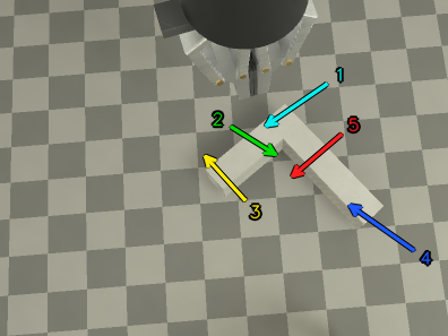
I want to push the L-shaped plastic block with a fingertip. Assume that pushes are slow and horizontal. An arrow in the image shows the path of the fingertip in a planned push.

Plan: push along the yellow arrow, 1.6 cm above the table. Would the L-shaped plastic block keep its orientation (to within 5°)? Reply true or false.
false
